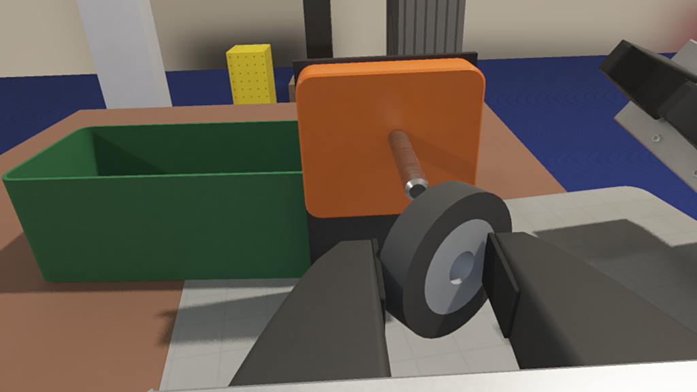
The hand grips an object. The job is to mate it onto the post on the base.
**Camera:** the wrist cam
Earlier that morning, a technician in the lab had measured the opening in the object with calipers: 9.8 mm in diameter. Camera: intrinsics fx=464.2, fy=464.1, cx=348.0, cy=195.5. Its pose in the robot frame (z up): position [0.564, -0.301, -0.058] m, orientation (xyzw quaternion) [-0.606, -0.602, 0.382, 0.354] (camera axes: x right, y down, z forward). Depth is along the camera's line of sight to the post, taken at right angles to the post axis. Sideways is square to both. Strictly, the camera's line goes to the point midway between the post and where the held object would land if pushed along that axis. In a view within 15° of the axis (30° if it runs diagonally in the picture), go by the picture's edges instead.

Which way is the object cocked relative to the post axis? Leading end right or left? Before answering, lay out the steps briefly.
Leading end at (432, 251)
10 mm back along its center line: (459, 266)
If it were straight, that would be at (440, 272)
The difference has a component of 20.4 px right
At about 3.77 px/mm, that's 20.4 / 3.77 = 5.4 mm
Its rear end leans asin(5.4 / 10) = 33° that way, so its leading end points left
Answer: left
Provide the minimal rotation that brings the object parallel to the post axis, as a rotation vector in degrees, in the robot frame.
[0, 2, -34]
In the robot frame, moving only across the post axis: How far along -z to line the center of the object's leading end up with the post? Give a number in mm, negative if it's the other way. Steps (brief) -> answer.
Move right ≈ 2.0 mm, along [-0.05, 0.94, 0.33]
Move to the far side ≈ -1.7 mm, along [-0.02, 0.33, -0.94]
z: 2.0 × 0.33 + -1.7 × -0.94 = 2.3 mm
Answer: -2.3
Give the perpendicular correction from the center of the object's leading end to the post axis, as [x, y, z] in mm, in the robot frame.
[-0.1, 1.3, 2.2]
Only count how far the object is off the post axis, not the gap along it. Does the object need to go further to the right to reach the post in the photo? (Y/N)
Y
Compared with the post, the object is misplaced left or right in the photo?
Left
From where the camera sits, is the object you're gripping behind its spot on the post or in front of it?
Behind
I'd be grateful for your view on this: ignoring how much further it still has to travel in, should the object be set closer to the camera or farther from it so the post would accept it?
closer
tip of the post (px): (417, 191)
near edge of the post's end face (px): (415, 184)
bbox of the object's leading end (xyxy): [375, 180, 482, 318]
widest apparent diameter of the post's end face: 17 px
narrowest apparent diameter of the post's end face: 15 px
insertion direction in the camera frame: [-0.04, -0.46, 0.89]
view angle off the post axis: 29 degrees
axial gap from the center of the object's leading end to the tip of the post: 33.4 mm
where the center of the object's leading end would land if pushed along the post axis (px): (413, 197)
